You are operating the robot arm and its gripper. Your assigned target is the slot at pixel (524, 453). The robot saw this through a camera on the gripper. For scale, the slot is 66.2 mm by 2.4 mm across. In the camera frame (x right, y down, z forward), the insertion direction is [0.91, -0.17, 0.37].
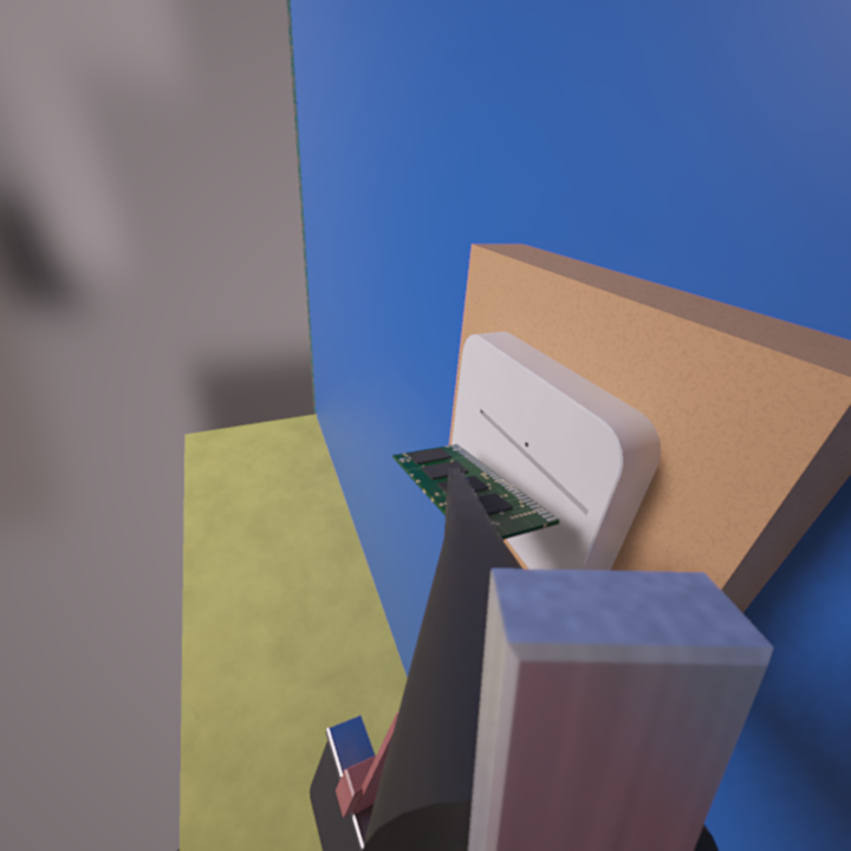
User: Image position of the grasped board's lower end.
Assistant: (499, 476)

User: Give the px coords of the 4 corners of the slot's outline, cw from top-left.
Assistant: (480, 408), (587, 509), (585, 514), (480, 413)

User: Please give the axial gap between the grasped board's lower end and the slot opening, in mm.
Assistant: 9.2

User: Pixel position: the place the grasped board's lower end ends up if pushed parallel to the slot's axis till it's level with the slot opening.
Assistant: (520, 471)

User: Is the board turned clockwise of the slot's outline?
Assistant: No.

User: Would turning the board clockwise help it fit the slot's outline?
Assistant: Yes.

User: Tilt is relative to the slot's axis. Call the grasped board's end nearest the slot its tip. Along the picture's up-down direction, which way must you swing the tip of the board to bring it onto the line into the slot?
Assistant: Upward

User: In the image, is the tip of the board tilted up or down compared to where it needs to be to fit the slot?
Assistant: down

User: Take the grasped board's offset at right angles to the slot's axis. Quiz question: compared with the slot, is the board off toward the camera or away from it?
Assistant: Away from it

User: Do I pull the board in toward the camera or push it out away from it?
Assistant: Pull it in toward the camera, 6.4 mm.

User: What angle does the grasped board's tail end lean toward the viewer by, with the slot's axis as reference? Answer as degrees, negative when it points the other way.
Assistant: 2

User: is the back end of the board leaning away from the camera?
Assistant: no
